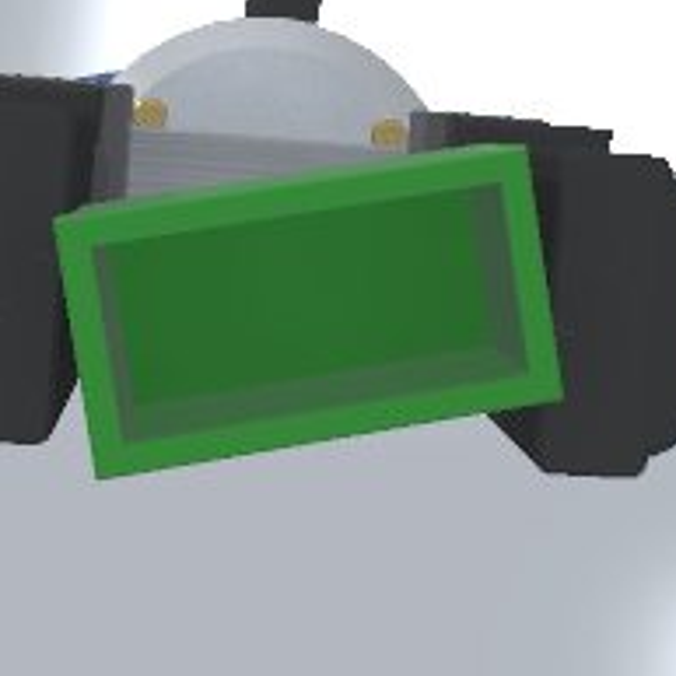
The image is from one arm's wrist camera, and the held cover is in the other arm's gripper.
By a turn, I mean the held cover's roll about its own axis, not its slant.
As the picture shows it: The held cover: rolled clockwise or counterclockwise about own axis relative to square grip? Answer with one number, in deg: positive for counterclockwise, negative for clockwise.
+13
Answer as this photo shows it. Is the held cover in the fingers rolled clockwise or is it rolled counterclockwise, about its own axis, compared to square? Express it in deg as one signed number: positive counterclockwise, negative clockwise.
+13
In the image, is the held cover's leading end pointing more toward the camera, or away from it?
toward
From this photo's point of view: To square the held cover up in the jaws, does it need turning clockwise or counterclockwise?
clockwise
